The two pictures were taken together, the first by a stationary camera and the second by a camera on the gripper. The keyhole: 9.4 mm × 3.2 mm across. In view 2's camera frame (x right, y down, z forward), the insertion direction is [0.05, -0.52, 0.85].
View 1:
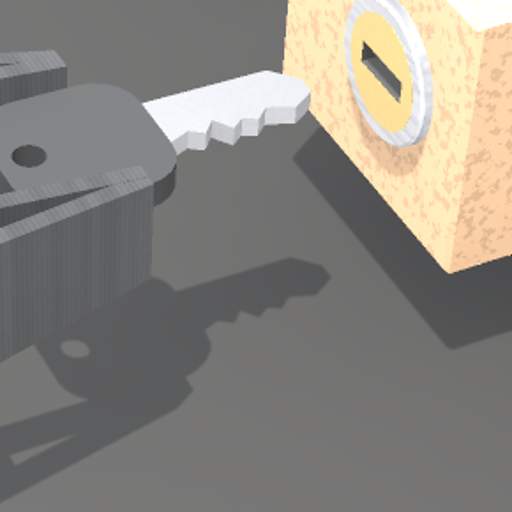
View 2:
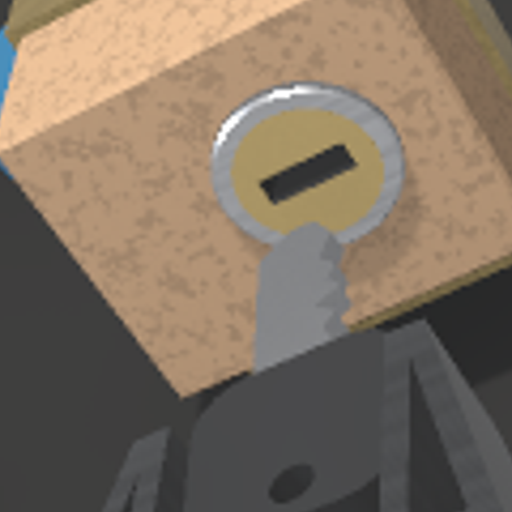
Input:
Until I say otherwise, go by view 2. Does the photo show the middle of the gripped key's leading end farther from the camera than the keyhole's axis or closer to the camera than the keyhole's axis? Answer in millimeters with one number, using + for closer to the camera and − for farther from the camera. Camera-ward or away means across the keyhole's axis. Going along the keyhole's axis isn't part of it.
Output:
-0.1

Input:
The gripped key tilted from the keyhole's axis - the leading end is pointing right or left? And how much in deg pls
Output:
0°

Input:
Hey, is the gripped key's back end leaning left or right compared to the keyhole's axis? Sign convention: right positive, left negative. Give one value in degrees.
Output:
0
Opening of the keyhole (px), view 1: [381, 72]
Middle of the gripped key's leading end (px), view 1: [305, 93]
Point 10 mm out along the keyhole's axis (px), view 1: [308, 92]
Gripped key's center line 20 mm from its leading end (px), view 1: [152, 135]
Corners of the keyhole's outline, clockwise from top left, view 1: [363, 39], [402, 83], [399, 104], [361, 61]
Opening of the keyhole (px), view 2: [307, 174]
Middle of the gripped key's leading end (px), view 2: [307, 236]
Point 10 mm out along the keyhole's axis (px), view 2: [307, 233]
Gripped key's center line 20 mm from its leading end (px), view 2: [305, 373]
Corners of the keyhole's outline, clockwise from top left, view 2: [257, 181], [342, 141], [358, 166], [273, 205]
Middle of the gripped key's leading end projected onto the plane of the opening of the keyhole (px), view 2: [308, 175]
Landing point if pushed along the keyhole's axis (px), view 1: [381, 72]
